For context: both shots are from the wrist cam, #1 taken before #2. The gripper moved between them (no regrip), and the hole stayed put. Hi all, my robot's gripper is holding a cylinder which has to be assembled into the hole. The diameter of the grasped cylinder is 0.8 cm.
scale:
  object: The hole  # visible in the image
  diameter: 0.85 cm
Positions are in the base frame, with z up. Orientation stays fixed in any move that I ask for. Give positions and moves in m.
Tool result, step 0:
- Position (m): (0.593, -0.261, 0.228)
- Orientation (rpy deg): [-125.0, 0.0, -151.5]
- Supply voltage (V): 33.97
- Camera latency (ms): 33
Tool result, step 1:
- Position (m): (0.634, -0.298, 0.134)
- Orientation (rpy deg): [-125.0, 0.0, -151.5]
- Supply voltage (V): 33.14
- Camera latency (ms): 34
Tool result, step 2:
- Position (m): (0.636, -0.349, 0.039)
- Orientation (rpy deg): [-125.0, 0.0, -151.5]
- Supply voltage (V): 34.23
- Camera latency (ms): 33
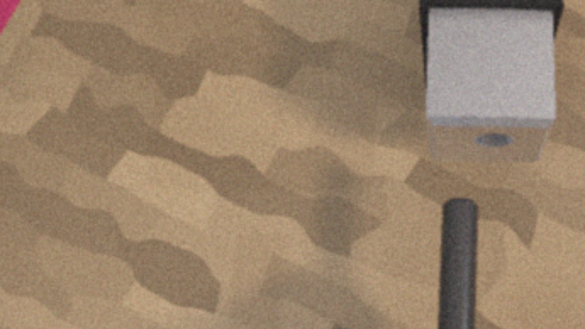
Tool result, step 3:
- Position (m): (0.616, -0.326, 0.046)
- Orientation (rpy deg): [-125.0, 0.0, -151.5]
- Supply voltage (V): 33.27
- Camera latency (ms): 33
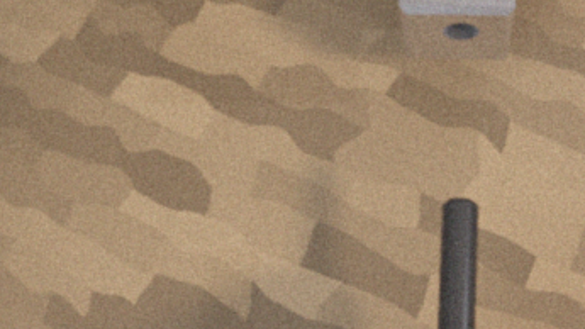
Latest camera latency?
33 ms
